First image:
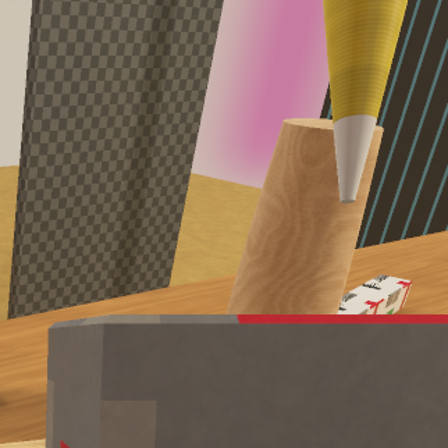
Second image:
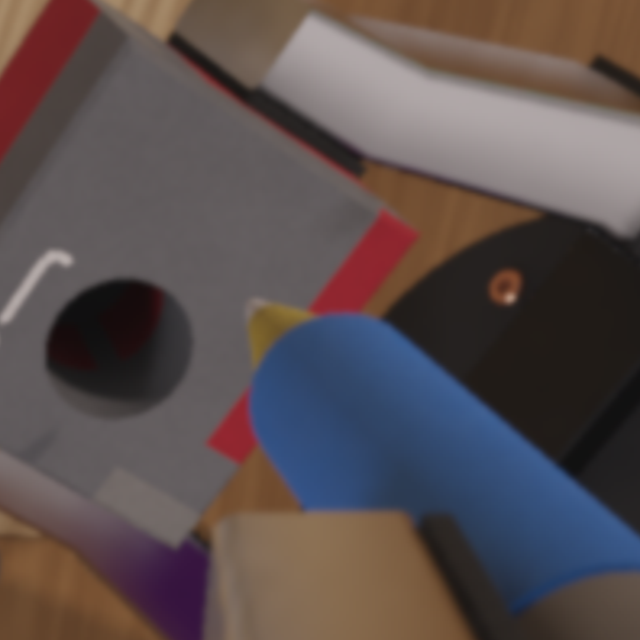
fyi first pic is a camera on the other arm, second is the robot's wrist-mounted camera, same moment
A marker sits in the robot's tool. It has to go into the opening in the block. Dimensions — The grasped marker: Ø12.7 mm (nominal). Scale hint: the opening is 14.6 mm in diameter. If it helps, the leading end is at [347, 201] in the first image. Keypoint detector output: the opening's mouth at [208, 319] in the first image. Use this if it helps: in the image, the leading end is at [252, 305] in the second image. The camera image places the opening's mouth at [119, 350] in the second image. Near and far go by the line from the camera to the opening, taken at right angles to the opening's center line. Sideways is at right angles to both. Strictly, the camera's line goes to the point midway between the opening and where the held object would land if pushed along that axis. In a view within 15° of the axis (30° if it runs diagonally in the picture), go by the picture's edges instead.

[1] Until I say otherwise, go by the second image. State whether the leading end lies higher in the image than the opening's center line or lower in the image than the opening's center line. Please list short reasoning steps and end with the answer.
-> Leading end at [252, 305], opening at [119, 350]
Gap along the axis ≈ 11.4 mm
Pushed straight in, it lands at [220, 265]
Its miss has a component of 81.4 px toward the top of the picture
Scale that way ≈ 9.93 px/mm
Offset = 81.4 / 9.93 = 8.2 mm
Answer: Higher

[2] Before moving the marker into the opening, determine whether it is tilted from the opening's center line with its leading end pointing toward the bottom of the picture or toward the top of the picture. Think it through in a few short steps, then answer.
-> Leading end at [252, 305]
50 mm back along its center line: [411, 482]
If it were straight, that would be at [459, 566]
The difference has a component of 84.2 px toward the top of the picture
At about 14.25 px/mm, that's 84.2 / 14.25 = 5.9 mm
Its rear end leans asin(5.9 / 50) = 7° that way, so its leading end points toward the bottom of the picture
Answer: Down

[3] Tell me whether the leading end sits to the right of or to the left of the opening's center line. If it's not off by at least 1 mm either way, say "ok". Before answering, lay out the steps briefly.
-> Leading end at [252, 305], opening at [119, 350]
Gap along the axis ≈ 11.4 mm
Pushed straight in, it lands at [220, 265]
Its miss has a component of 95.9 px right
Scale that way ≈ 10.29 px/mm
Offset = 95.9 / 10.29 = 9.3 mm
Answer: Right

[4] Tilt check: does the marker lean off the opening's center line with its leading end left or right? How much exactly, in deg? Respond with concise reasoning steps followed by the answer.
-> Leading end at [252, 305]
50 mm back along its center line: [411, 482]
If it were straight, that would be at [459, 566]
The difference has a component of 57.3 px left
At about 15.37 px/mm, that's 57.3 / 15.37 = 3.7 mm
Its rear end leans asin(3.7 / 50) = 4° that way, so its leading end points right
Answer: Right, 4°
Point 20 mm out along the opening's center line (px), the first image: [221, 118]
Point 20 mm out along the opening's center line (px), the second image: [164, 432]
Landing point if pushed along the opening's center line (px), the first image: [336, 318]
